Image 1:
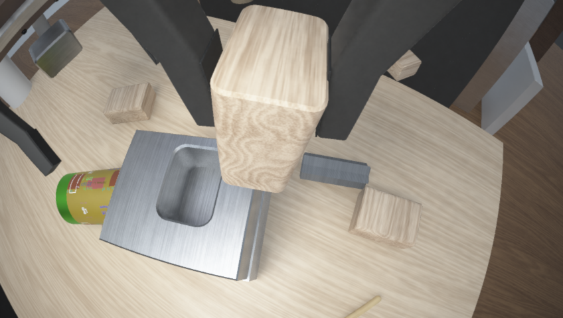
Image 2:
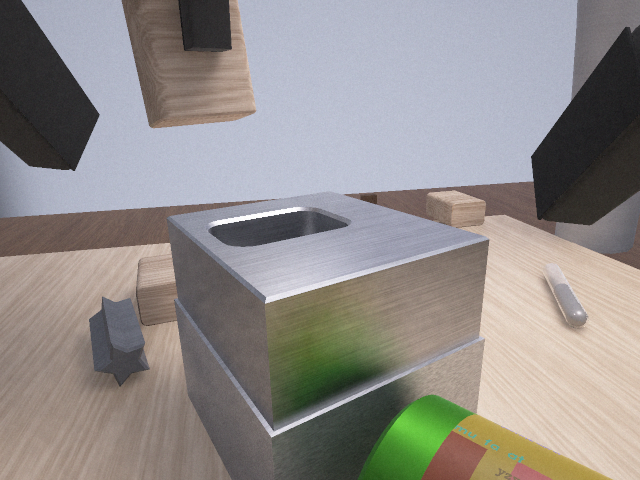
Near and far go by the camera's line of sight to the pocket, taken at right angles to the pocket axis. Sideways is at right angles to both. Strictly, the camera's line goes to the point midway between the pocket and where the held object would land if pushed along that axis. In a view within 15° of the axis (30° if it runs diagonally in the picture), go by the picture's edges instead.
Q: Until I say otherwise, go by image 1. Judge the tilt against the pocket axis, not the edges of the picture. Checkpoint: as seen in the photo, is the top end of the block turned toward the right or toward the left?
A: right

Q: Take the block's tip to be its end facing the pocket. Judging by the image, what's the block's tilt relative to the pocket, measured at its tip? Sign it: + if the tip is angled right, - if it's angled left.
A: -9°

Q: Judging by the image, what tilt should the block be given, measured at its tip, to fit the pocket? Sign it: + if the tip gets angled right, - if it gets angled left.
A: 9°

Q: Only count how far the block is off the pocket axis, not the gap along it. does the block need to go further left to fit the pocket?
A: yes

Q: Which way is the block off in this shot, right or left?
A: It's off to the right.
